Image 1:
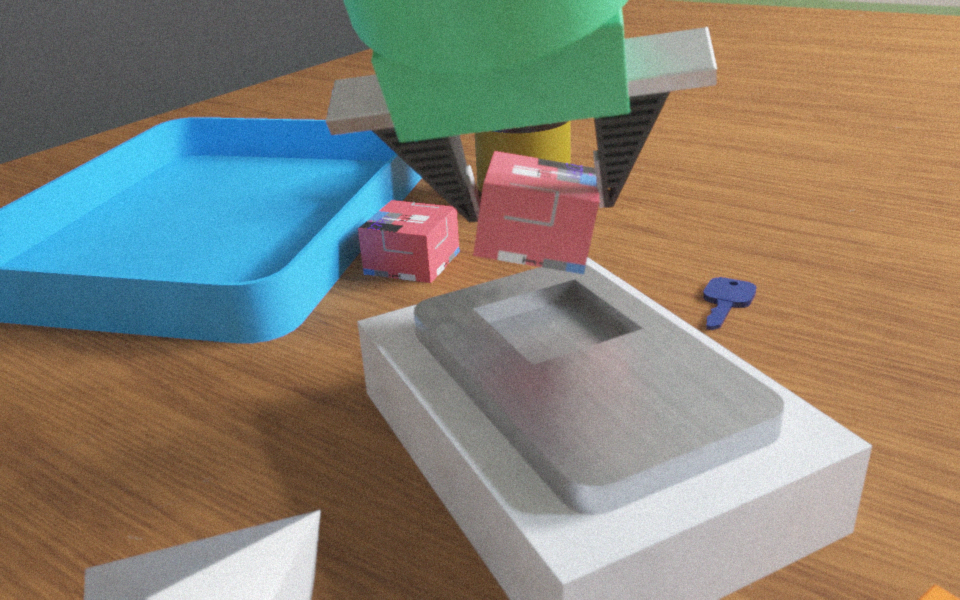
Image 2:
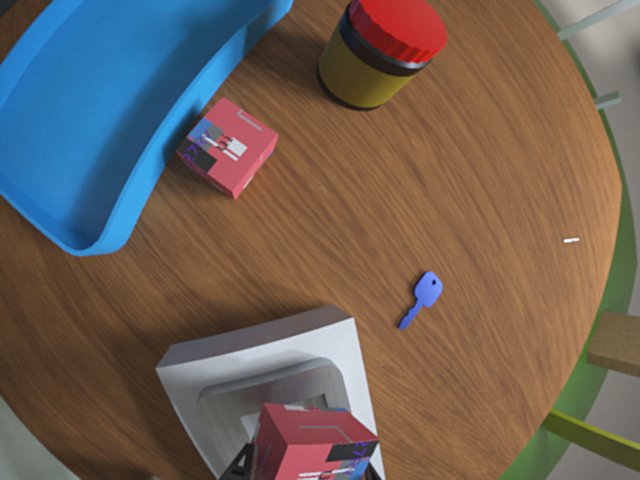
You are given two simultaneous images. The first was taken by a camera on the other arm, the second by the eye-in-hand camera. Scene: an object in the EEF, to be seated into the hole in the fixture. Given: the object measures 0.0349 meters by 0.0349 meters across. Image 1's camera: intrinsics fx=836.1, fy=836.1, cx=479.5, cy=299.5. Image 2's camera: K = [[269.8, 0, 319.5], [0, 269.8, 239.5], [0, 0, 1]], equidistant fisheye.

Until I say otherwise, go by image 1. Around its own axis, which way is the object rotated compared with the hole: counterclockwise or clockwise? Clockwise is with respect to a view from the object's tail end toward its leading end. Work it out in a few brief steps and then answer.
Across its leading end, its midline runs from [478, 235] to [583, 253]
Matched to the hole, that would run from [484, 248] to [575, 241]
So it's rolled about 33° clockwise
Answer: clockwise

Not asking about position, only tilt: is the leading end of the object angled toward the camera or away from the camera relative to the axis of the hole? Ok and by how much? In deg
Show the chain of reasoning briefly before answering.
If it were straight, the object would be seen about 65° from end-on
It's seen about 68° from end-on
Its tail end leans 68 - 65 = 3° away from the camera, so its leading end points toward the camera
Answer: toward, 3°

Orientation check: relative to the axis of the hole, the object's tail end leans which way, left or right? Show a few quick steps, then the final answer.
Leading end at [531, 244]
20 mm back along its center line: [541, 187]
If it were straight, that would be at [529, 187]
The difference has a component of 11.5 px right
At about 3.15 px/mm, that's 11.5 / 3.15 = 3.7 mm
Its tail end leans asin(3.7 / 20) = 11° that way, so its leading end points left
Answer: right

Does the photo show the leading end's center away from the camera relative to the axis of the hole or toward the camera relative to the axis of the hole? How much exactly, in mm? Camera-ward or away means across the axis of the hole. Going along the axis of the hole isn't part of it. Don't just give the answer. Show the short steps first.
Image 1: leading end at [531, 244], hole at [555, 318]
Image 2: leading end at [293, 441], hole at [293, 436]
Let g be the gap along the axis, d the offset away from image 1's camera, and s the offset to the right in image 1
s ≈ -7.7 mm
In image 1 it looks 24.3 mm out along the axis: 0.87 g + 0.5 d + 0.01 s = 24.3
In image 2 it looks 1.9 mm out along the axis: 0.67 g - 0.66 d + 0.34 s = 1.9
Solving: g = 20.2 mm, d = 13.6 mm
Answer: away, 13.6 mm
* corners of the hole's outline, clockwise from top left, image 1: [473, 308], [574, 279], [643, 328], [533, 364]
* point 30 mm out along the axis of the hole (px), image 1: [555, 234]
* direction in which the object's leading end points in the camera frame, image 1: [-0.14, 0.89, 0.44]
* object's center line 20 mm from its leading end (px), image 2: [316, 473]
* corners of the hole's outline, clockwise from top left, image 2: [239, 417], [324, 393], [340, 448], [267, 470]
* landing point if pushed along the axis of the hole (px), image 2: [285, 413]
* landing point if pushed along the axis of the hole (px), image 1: [532, 298]

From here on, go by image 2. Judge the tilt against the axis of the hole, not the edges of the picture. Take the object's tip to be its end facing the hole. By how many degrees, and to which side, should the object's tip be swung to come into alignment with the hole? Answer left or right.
11 degrees, right
